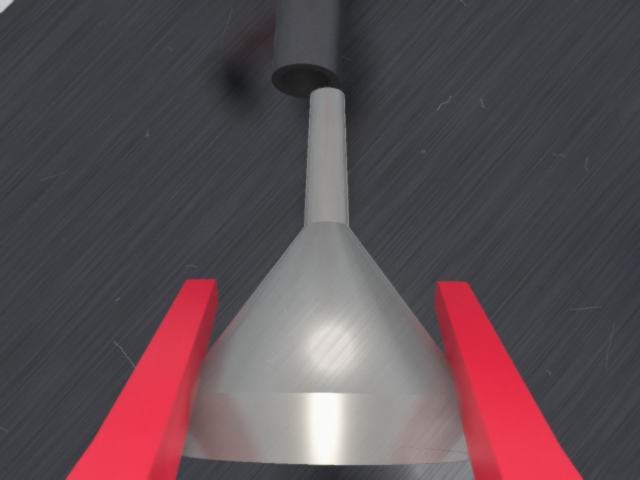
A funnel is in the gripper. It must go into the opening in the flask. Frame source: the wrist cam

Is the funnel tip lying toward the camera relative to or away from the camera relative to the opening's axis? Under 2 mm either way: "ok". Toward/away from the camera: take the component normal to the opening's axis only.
toward

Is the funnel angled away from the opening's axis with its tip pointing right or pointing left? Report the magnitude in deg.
3° left
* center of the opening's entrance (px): [305, 82]
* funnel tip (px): [327, 96]
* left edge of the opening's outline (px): [280, 80]
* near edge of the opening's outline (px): [306, 68]
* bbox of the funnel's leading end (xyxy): [310, 87, 344, 104]
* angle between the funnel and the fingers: 46°
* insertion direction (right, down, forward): [0.06, -0.96, 0.26]
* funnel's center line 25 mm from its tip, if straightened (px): [321, 204]
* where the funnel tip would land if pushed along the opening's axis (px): [329, 65]
